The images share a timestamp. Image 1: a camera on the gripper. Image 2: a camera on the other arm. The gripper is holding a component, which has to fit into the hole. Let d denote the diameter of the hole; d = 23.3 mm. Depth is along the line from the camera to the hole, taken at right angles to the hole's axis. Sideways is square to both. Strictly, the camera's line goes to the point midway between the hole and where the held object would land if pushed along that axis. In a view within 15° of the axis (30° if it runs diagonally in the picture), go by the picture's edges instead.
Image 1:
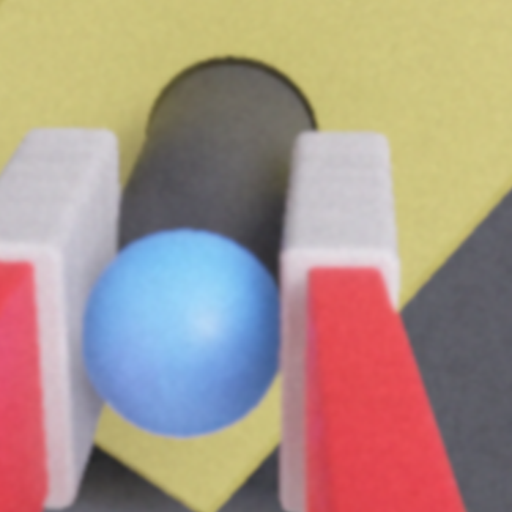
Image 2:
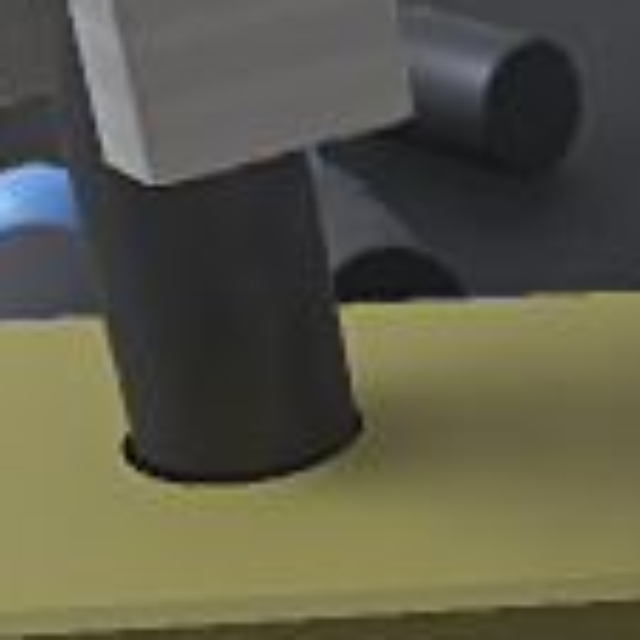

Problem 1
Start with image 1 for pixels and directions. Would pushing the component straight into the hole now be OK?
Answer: Yes. It's lined up and straight, so push it straight in.
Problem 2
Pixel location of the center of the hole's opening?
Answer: (232, 140)
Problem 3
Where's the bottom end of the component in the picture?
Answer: (232, 143)
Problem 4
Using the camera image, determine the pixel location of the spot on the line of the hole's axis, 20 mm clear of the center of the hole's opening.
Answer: (220, 192)
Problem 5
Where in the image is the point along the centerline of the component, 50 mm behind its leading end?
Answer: (192, 299)
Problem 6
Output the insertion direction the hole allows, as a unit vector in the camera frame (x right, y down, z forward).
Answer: [0.05, -0.35, 0.93]
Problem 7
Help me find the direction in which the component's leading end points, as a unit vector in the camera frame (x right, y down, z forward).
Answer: [0.06, -0.35, 0.94]
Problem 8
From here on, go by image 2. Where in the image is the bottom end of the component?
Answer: (246, 430)
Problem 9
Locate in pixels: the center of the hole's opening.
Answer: (243, 433)
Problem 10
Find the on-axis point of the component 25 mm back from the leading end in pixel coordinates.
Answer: (195, 193)
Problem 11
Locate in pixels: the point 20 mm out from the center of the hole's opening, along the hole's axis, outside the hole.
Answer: (203, 245)
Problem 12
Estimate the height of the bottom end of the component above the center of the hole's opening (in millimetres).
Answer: 0 mm
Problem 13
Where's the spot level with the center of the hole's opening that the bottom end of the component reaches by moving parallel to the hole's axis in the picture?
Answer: (247, 432)
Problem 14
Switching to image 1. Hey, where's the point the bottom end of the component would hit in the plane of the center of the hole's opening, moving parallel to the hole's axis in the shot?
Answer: (232, 143)
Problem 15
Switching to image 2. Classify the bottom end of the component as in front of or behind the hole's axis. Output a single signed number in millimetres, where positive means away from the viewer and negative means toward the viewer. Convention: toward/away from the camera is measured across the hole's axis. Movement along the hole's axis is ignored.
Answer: 0
